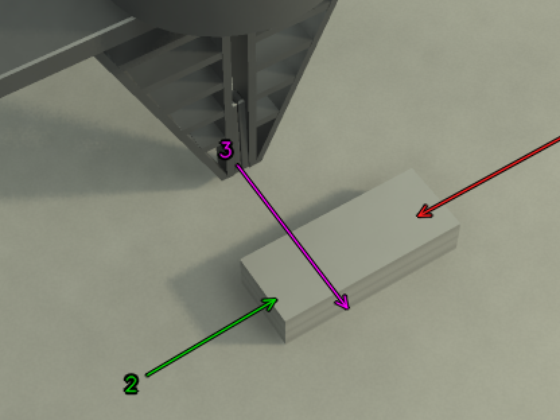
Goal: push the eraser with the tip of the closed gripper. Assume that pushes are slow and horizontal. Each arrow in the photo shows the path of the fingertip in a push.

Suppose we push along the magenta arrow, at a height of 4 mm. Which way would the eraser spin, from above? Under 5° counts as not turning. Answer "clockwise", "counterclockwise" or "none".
counterclockwise

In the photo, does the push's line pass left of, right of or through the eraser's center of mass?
Left of it

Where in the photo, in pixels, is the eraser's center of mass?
(350, 253)

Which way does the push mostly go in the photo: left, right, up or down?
down
